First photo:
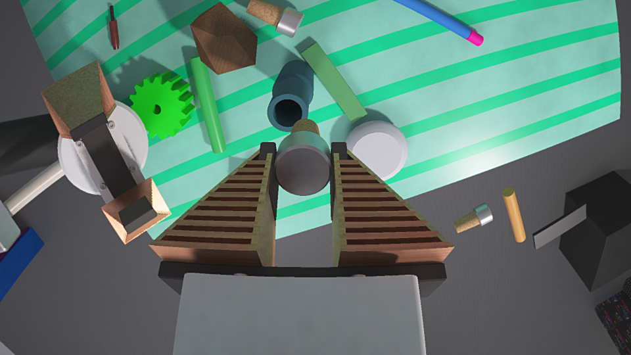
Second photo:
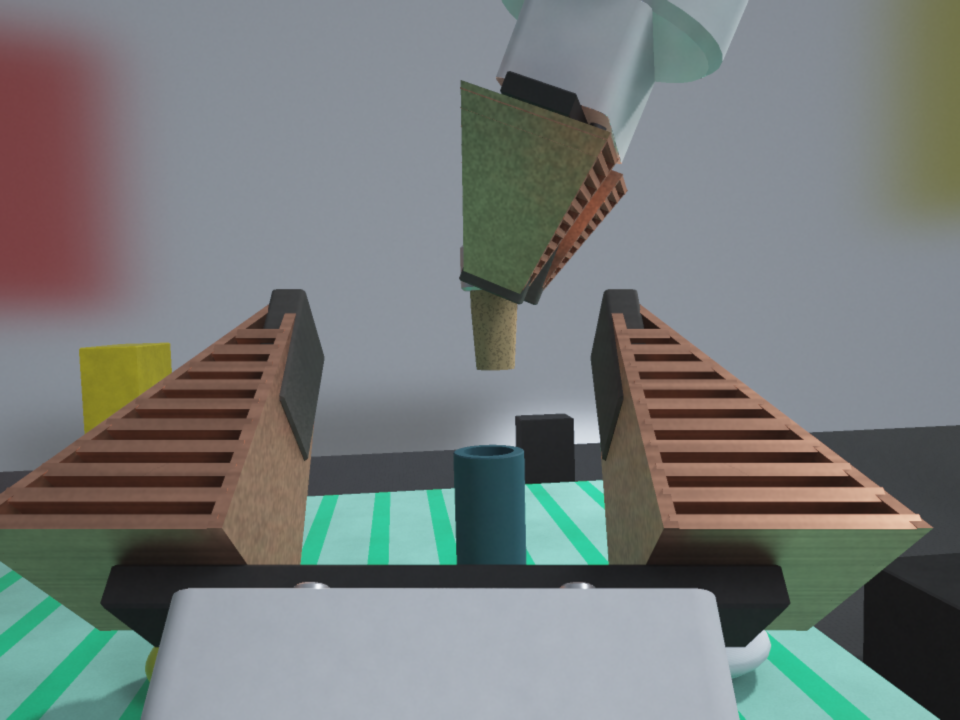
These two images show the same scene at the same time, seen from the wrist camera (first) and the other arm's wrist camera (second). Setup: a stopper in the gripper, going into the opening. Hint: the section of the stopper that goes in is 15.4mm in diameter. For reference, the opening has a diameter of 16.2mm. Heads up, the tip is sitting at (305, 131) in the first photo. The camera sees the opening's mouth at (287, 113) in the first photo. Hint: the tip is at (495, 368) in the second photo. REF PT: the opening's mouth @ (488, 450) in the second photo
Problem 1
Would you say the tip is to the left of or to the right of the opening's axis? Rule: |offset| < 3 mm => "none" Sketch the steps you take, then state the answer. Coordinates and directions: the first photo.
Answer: Tip at (305, 131), opening at (287, 113)
Gap along the axis ≈ 25.5 mm
Pushed straight in, it lands at (306, 114)
Its miss has a component of 19.2 px to the right
Scale that way ≈ 1.83 px/mm
Offset = 19.2 / 1.83 = 10.5 mm
So: right
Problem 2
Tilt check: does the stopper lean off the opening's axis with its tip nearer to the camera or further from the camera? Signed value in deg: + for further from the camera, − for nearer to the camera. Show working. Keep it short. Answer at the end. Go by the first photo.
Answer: If it were straight, the stopper would be seen about 22° from end-on
It's seen about 22° from end-on
Its tail end leans 22 - 22 = 0°
So: 0
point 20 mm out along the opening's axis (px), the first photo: (284, 126)
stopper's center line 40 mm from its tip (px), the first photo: (302, 171)
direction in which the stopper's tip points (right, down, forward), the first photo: [0.00, -0.49, 0.87]
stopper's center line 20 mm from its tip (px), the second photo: (494, 308)
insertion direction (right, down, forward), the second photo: [0.03, 1.00, 0.07]
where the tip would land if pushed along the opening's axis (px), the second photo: (497, 444)
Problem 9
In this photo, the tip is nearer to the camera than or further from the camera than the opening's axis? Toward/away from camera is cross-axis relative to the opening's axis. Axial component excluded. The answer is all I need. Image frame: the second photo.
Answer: further
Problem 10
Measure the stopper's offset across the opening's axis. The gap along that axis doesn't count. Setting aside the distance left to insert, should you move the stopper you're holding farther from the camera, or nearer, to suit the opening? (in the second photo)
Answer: Nearer
